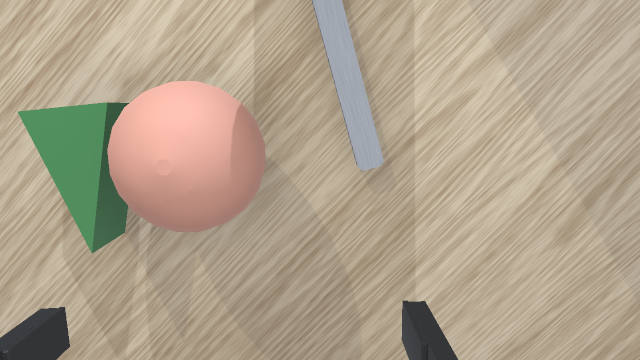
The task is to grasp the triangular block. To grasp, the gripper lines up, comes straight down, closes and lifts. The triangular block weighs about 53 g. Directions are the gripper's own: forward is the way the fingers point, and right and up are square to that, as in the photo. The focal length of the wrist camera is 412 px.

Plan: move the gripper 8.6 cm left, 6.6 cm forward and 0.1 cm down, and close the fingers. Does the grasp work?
No

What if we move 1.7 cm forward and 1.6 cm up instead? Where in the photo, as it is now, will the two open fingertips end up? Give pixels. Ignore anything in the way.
(91, 259) and (392, 254)

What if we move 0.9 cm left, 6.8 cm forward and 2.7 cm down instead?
(137, 306) and (355, 302)

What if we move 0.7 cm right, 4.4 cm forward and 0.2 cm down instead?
(147, 276) and (398, 271)

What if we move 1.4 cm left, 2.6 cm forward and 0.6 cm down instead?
(71, 307) and (350, 302)

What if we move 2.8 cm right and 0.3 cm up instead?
(154, 315) and (487, 309)

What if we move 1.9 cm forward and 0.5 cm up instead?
(97, 287) and (391, 282)
